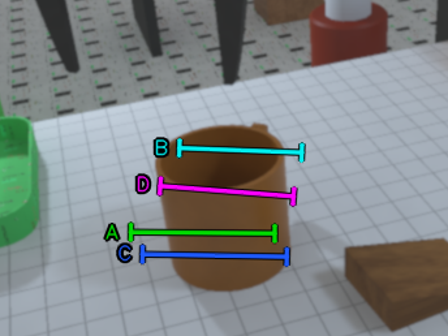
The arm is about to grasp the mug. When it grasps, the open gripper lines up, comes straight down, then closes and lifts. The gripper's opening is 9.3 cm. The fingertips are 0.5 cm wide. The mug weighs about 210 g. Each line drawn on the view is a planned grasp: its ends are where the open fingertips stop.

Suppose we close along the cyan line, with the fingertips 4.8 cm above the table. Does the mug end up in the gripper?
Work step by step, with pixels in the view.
Open fingertips: [179, 148] and [301, 152]
Way in: clear.
The fingers overlap it by 1.9 cm from their tips.
Width at the pads: 1.1 cm
Once gripped, the pads press on it head-on.
Weight: about 210 g
Center of mass: [229, 209], 5.5 cm horizontally from the middle of where it's gripped
The pads can hold that.
Answer: Yes.
